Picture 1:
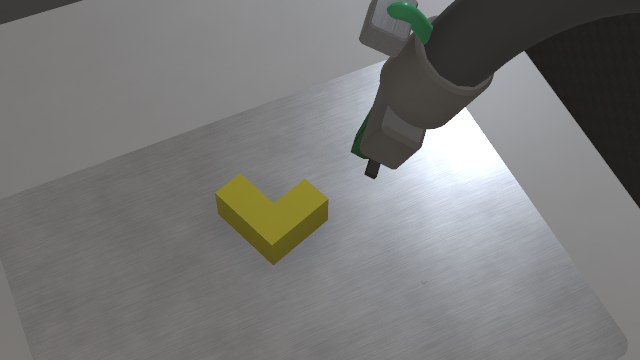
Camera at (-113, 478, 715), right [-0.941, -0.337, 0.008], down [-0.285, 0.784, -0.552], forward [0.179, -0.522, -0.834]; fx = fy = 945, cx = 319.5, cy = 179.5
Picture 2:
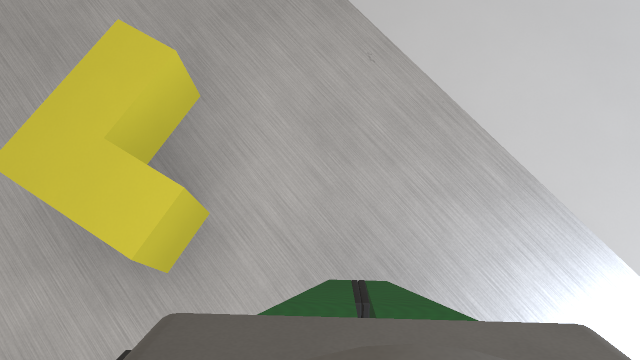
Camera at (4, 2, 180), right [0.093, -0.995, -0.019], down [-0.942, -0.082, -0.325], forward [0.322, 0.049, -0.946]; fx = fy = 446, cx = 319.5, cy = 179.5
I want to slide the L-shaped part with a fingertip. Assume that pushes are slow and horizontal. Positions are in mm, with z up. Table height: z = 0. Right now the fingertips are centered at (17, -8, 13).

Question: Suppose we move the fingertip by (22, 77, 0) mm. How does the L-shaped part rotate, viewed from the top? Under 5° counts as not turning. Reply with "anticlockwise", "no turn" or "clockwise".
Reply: clockwise
